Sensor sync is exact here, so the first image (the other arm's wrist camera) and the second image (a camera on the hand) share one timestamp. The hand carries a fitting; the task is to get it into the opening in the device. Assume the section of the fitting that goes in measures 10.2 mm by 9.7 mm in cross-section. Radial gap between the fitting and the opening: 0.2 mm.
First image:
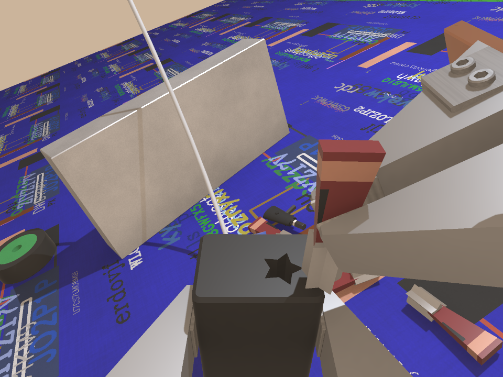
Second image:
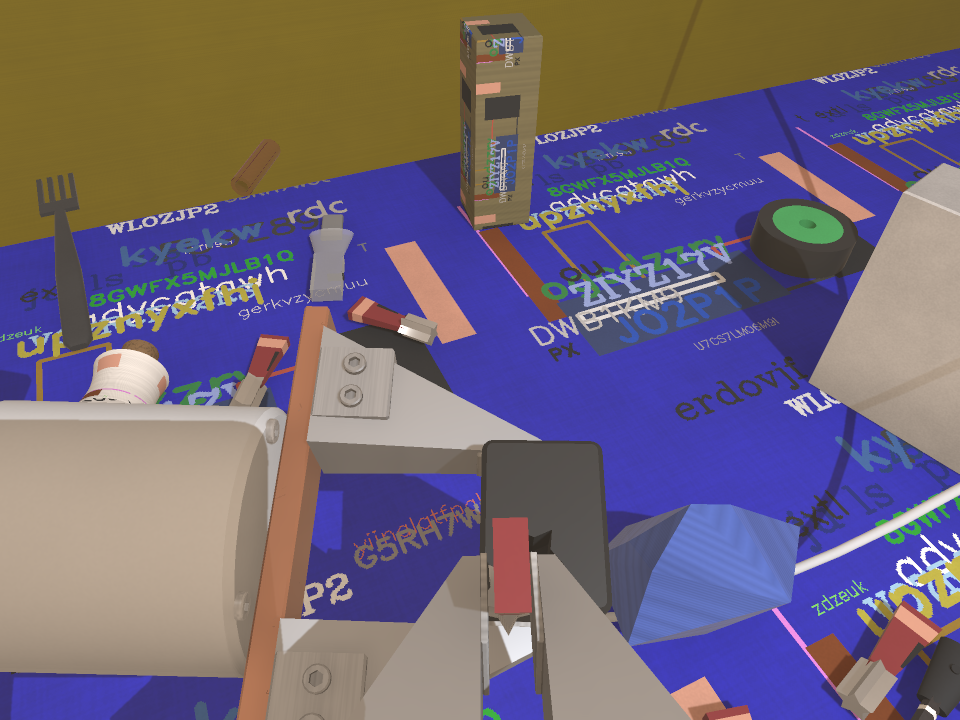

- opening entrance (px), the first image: (281, 268)
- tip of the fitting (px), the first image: (319, 278)
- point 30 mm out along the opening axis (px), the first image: (289, 176)
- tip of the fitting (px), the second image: (507, 603)
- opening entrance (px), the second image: (534, 554)
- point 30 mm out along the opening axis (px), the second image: (543, 507)
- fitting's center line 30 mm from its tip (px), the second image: (510, 575)
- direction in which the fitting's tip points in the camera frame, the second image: [0.02, 0.44, 0.90]
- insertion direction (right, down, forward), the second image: [0.02, 0.48, 0.88]
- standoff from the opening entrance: 1.7 mm
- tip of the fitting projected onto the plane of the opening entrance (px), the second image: (507, 605)
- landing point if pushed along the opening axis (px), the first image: (319, 283)
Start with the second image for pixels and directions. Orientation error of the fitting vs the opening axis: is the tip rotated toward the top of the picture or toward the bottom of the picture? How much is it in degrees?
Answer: up, 2°
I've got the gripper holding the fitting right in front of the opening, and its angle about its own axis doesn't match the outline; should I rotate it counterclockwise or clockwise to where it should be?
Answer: Rotate it 2° clockwise.
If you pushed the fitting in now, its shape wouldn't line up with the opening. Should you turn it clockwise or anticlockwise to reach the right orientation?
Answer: Turn it clockwise.
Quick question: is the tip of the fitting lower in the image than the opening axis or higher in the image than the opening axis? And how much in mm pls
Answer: lower, 9.2 mm
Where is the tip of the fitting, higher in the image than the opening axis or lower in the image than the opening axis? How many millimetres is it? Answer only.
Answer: lower, 9.2 mm
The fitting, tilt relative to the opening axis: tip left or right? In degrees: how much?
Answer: 0°
